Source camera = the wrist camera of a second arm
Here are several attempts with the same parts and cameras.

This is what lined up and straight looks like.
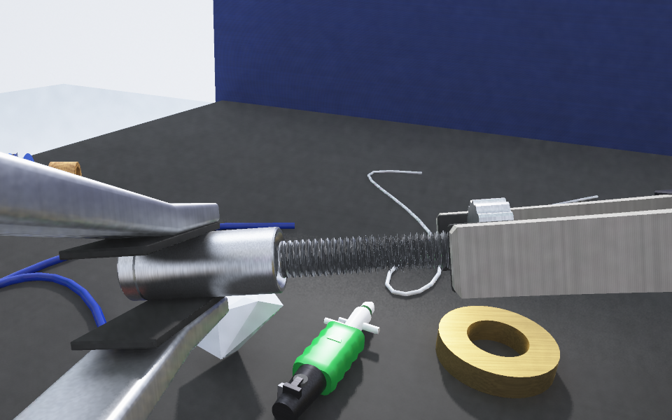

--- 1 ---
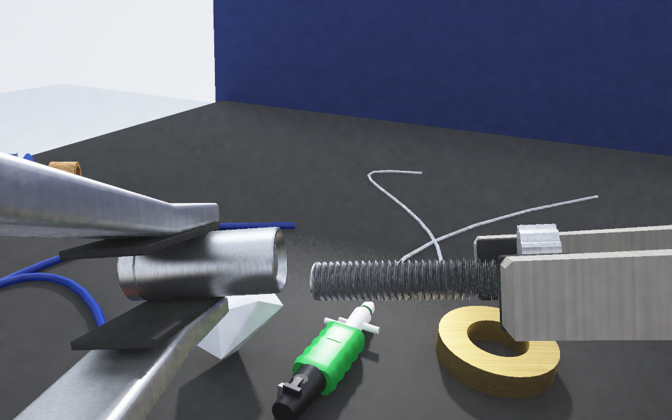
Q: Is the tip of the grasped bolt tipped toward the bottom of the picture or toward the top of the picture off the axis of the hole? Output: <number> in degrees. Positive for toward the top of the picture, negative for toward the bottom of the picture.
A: 1.8
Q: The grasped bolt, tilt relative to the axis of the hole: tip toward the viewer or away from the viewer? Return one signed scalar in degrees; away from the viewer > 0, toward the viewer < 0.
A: 9.8
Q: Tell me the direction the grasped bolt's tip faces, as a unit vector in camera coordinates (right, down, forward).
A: [-0.96, 0.05, 0.28]
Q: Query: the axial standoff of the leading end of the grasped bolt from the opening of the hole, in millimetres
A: 9.0

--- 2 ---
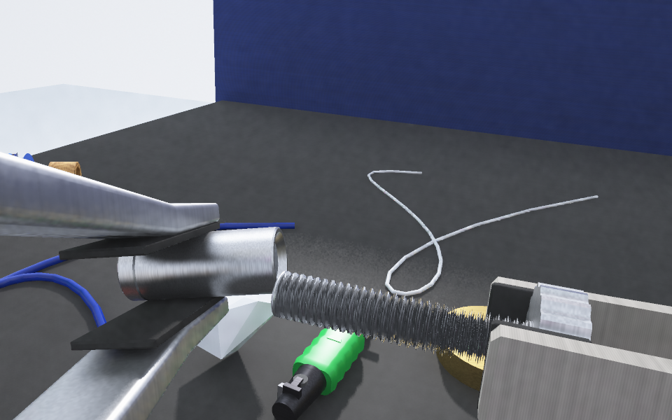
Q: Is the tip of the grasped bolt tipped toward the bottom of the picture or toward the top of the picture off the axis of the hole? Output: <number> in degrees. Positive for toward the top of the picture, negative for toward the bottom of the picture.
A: 14.0
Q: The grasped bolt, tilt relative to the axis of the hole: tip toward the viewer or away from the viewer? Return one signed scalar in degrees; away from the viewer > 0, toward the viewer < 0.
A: 8.4
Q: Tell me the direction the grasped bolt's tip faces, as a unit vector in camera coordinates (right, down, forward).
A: [-0.95, -0.16, 0.27]
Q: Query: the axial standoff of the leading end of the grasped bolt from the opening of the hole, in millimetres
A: 5.2

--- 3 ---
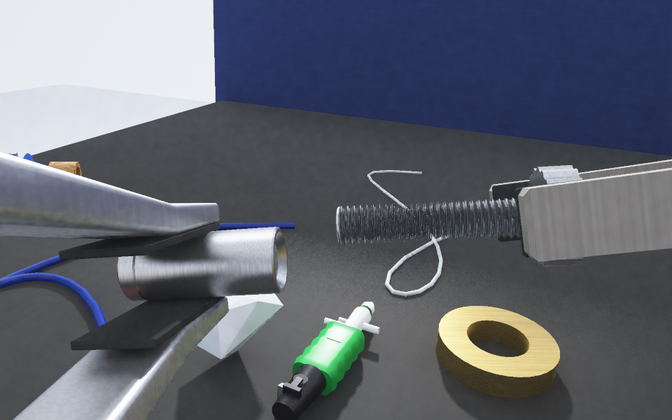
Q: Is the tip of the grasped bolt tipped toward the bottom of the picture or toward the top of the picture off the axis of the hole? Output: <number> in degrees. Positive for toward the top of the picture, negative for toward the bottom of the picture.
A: 1.3
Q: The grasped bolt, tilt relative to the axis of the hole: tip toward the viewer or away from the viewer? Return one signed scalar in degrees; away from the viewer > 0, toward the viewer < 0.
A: 1.2
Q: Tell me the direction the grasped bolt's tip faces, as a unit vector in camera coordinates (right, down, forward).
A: [-0.99, 0.05, 0.13]
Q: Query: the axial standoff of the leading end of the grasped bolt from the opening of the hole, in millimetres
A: 15.5

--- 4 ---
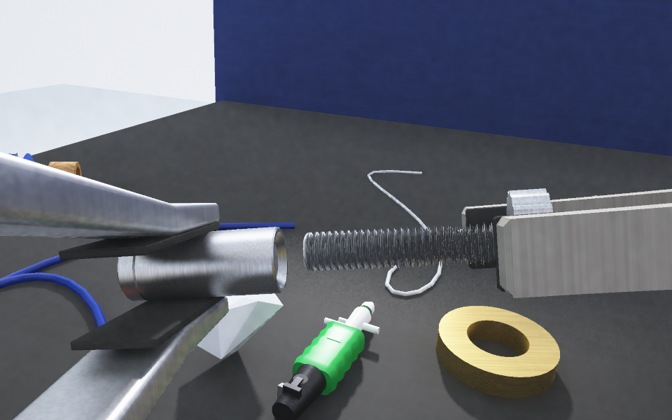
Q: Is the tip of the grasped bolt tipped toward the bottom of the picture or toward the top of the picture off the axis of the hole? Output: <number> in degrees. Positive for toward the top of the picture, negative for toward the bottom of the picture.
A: 1.1
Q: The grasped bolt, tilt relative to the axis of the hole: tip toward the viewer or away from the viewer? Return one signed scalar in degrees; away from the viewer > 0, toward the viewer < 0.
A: 7.5
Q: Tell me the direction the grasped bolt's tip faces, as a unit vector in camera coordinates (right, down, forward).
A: [-0.97, 0.06, 0.24]
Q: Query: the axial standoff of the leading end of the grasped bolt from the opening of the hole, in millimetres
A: 7.6

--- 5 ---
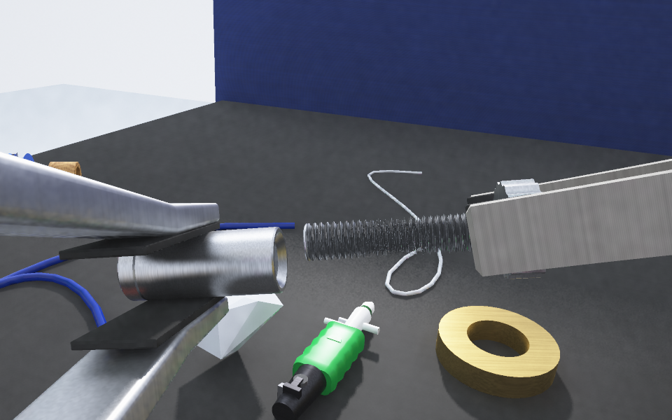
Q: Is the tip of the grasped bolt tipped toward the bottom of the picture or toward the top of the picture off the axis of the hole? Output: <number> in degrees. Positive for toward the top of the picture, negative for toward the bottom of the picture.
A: 0.0
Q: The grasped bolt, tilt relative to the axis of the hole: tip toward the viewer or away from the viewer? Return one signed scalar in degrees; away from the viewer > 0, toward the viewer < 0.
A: 0.0
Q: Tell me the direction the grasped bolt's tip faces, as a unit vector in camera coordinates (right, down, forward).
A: [-0.99, 0.07, 0.11]
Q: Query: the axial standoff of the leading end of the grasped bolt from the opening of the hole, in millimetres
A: 7.0

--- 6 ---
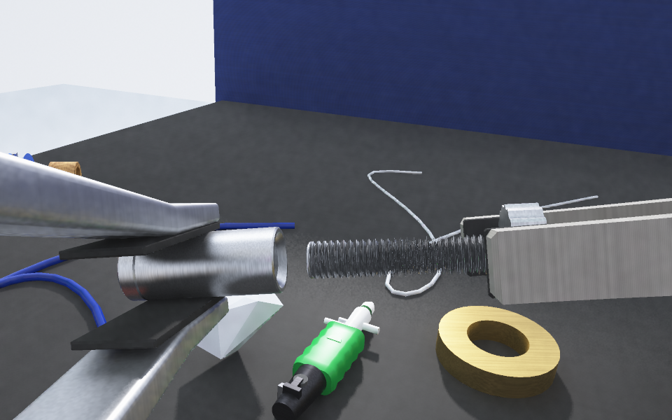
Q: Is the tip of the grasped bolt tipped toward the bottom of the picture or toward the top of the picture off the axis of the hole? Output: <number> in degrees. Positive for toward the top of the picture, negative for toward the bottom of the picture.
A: 1.4
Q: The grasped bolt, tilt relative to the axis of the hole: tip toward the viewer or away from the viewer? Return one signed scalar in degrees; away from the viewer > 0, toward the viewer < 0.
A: 3.0
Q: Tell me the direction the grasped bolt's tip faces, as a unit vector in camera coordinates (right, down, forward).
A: [-0.99, 0.05, 0.16]
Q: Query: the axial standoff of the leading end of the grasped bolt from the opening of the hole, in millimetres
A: 7.3

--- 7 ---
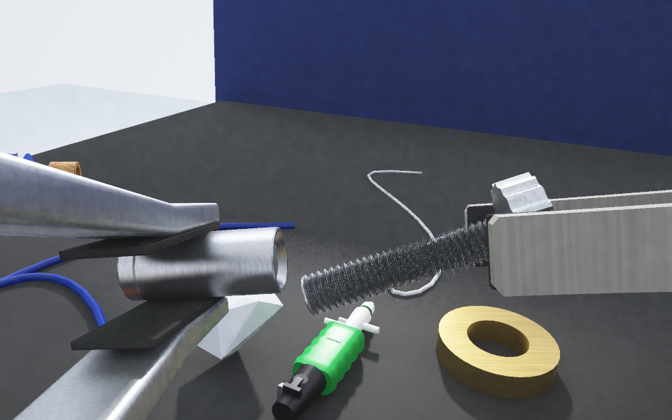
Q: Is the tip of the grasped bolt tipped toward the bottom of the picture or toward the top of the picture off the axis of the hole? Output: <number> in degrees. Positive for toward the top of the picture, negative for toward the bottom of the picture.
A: -13.8
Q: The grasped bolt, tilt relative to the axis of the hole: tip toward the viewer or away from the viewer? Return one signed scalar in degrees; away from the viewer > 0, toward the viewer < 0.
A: 2.7
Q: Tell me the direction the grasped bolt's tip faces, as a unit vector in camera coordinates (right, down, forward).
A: [-0.94, 0.31, 0.12]
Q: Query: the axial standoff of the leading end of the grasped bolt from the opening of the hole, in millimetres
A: 8.0
